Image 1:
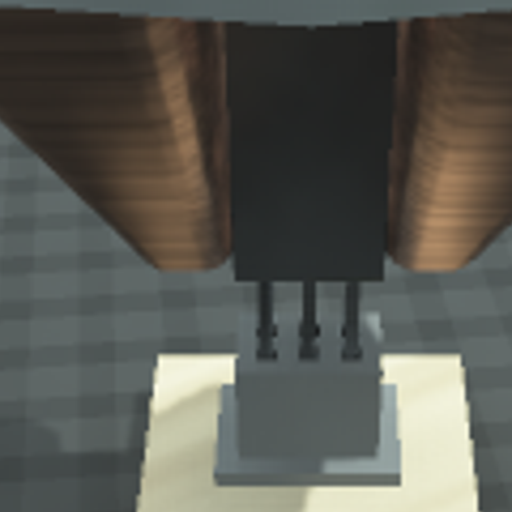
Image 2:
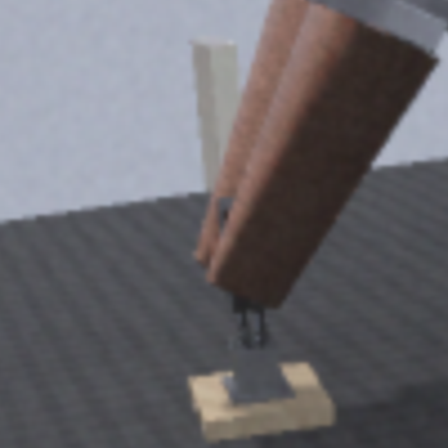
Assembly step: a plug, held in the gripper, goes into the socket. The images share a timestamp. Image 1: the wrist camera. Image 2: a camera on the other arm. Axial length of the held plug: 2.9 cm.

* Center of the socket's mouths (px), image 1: (309, 342)
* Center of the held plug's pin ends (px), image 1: (308, 340)
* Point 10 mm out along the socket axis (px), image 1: (310, 232)
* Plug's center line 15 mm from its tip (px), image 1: (309, 169)
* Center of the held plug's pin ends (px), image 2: (253, 341)
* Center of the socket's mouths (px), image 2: (253, 342)
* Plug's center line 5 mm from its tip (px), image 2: (251, 317)
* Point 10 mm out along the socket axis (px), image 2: (248, 294)
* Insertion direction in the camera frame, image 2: [0.07, 0.95, 0.30]
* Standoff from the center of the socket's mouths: 0.2 mm
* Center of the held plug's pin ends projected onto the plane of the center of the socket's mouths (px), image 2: (253, 342)
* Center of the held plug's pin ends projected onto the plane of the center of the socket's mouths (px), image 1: (308, 342)
